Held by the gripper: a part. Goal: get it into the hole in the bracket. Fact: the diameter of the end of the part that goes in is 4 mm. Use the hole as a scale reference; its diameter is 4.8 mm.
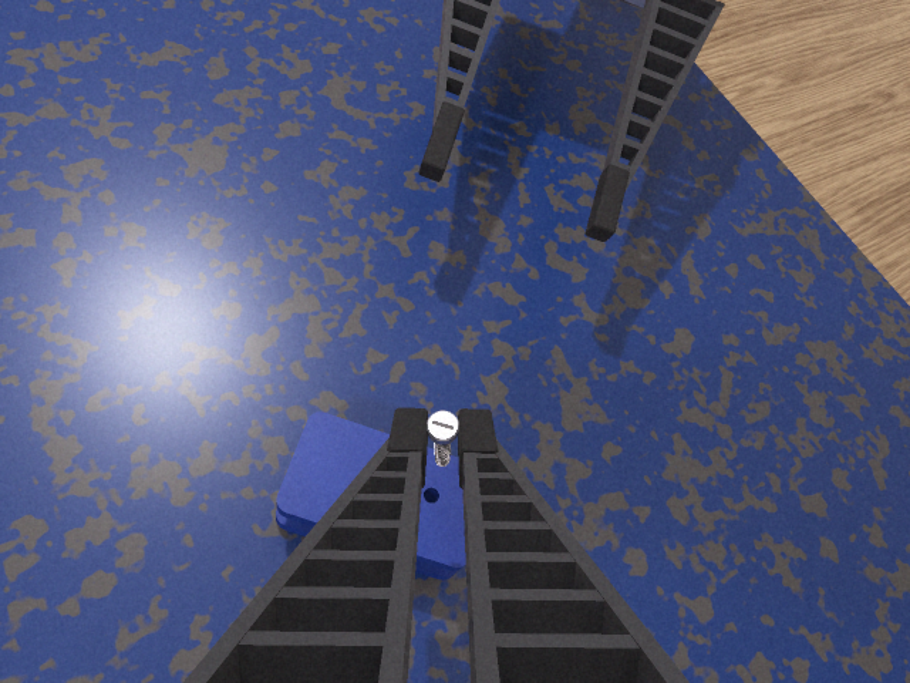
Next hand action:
Swing the part's tail end 12° right, pivoting on its lower end. Shift the part 3.6 mm right. Then guide it straight in.
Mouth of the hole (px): (431, 495)
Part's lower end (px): (442, 459)
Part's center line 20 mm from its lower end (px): (442, 430)
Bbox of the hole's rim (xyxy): [423, 487, 439, 503]
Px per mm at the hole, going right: 3.3
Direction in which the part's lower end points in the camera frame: [-0.02, 0.48, 0.88]
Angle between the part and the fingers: 43°
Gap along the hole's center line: 32.5 mm
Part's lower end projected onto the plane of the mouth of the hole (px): (419, 495)
